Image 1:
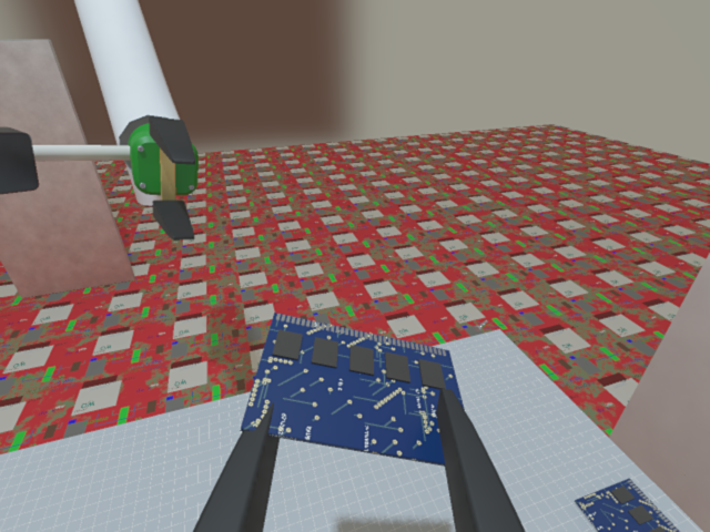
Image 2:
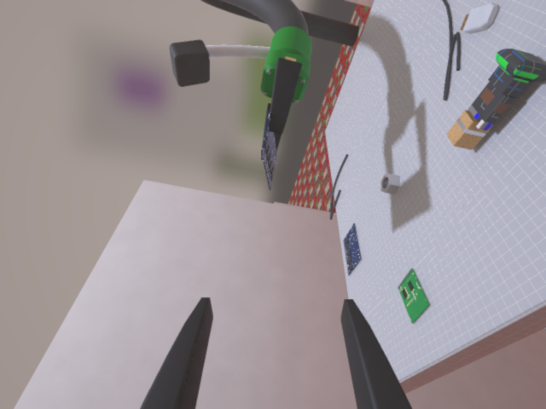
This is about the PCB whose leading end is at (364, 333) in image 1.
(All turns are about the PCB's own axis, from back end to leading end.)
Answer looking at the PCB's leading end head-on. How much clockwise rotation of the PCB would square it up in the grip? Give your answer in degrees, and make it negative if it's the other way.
+16
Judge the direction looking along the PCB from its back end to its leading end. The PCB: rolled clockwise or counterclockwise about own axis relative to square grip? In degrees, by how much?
16 degrees clockwise
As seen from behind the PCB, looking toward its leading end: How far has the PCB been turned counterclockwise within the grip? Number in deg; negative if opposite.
-16
